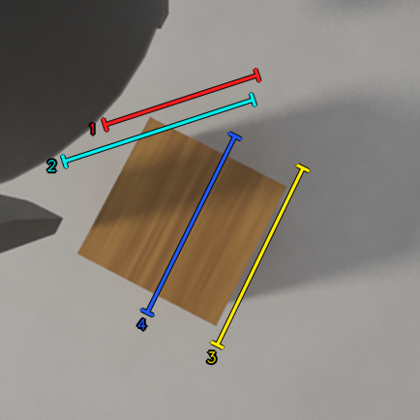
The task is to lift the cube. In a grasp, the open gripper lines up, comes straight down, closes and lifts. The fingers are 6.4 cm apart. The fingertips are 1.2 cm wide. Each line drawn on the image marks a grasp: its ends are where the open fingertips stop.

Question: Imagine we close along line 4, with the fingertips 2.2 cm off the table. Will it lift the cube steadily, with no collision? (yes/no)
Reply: yes
